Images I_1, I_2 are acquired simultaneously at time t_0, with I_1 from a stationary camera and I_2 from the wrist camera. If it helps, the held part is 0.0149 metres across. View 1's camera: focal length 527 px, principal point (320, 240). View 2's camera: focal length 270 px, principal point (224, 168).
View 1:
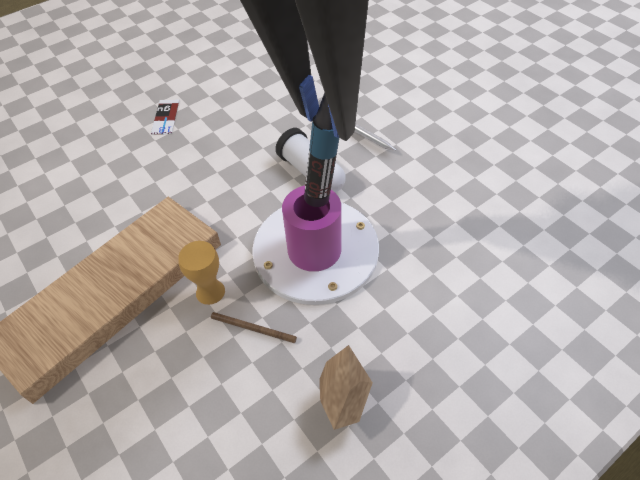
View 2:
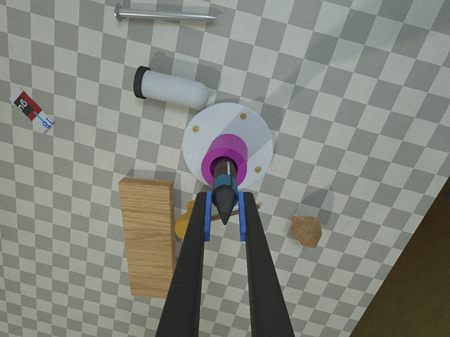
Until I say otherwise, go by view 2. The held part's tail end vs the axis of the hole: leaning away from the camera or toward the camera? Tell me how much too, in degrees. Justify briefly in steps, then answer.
If it were straight, the held part would be seen about 22° from end-on
It's seen about 16° from end-on
Its tail end leans 22 - 16 = 6° toward the camera, so its leading end points away from the camera
Answer: toward, 6 deg

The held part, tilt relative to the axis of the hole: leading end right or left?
left

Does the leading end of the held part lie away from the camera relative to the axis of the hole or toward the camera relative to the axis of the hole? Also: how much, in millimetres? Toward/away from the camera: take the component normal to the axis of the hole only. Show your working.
View 2: leading end at (225, 168), hole at (223, 169)
View 1: leading end at (316, 198), hole at (311, 206)
Let g be the gap along the axis, d the offset away from view 2's camera, and s the offset to the right in view 2
s ≈ 0.7 mm
In view 2 it looks -1.0 mm out along the axis: 0.38 g + 0.93 d = -1.0
In view 1 it looks 4.5 mm out along the axis: 0.65 g - 0.43 d - 0.63 s = 4.5
Solving: g = 5.4 mm, d = -3.3 mm
Answer: toward, 3.3 mm

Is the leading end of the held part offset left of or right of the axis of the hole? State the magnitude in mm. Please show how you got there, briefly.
Leading end at (225, 168), hole at (223, 169)
Gap along the axis ≈ 5.4 mm
Pushed straight in, it lands at (225, 165)
Its miss has a component of 0.9 px right
Scale that way ≈ 1.31 px/mm
Offset = 0.9 / 1.31 = 0.7 mm
Answer: right, 0.7 mm
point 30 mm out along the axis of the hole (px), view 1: (309, 170)
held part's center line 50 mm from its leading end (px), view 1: (325, 132)
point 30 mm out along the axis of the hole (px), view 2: (219, 185)
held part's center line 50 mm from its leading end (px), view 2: (225, 192)
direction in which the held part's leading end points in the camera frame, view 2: [0.00, -0.28, 0.96]
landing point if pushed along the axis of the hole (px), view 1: (316, 204)
